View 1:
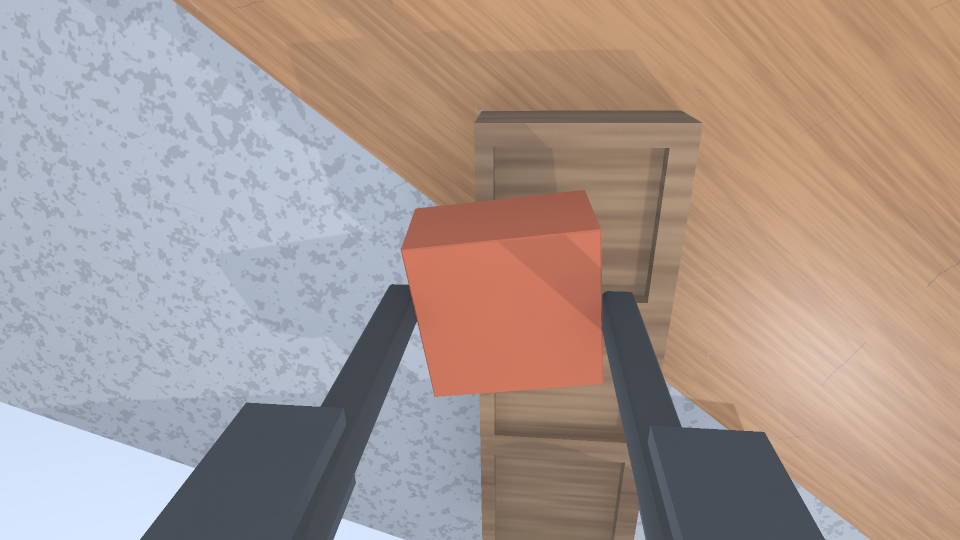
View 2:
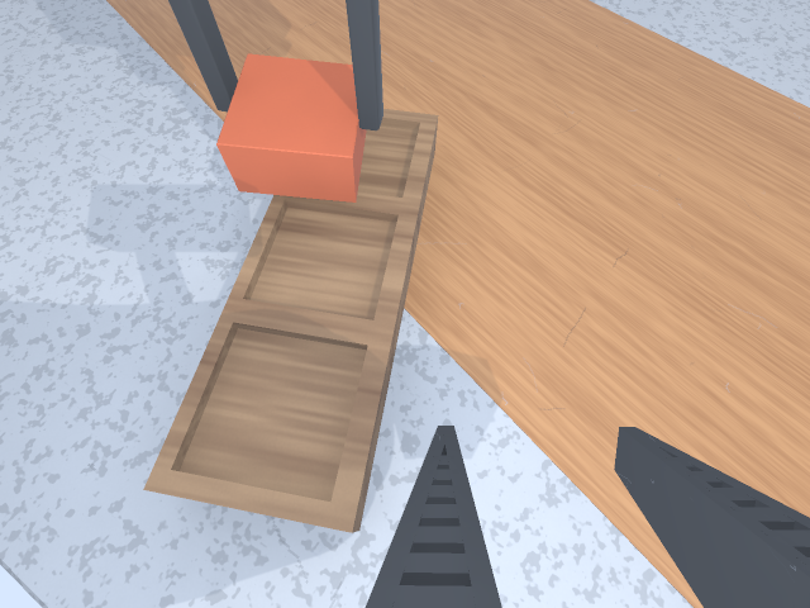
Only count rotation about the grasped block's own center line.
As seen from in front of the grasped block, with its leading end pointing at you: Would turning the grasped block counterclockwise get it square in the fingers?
Yes
